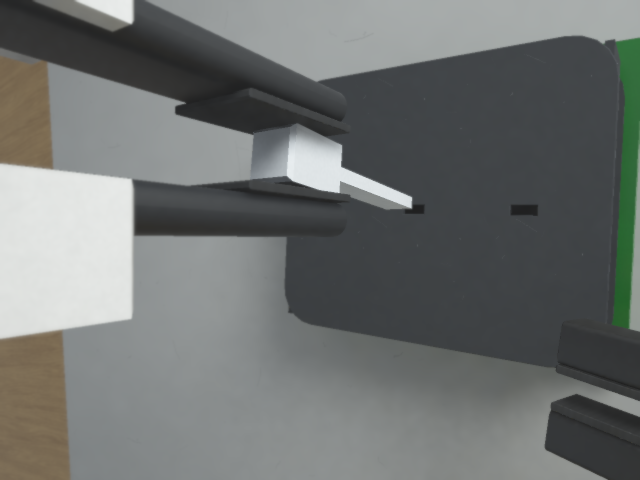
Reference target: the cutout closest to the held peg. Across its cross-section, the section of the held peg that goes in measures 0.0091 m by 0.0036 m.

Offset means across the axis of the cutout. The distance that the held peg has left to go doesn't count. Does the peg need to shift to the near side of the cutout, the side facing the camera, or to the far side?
far

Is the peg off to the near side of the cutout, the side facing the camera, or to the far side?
near

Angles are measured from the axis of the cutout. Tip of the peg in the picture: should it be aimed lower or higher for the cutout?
higher

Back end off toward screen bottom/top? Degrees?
Toward screen top, 5°

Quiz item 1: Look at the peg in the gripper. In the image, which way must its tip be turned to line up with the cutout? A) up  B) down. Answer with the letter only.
A
